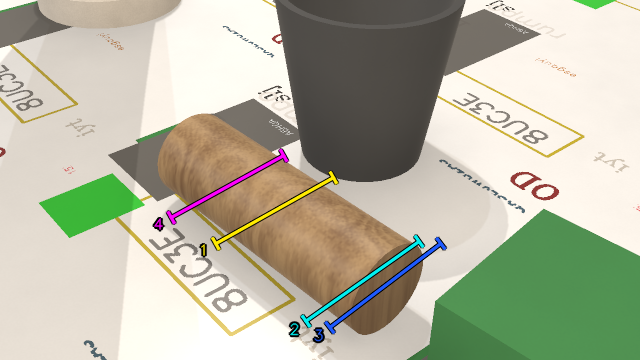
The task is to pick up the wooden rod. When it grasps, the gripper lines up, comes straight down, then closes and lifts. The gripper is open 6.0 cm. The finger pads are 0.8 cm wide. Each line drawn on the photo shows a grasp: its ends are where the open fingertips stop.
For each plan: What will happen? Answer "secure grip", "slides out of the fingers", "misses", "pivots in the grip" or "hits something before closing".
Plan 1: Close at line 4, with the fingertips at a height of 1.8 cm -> hits something before closing
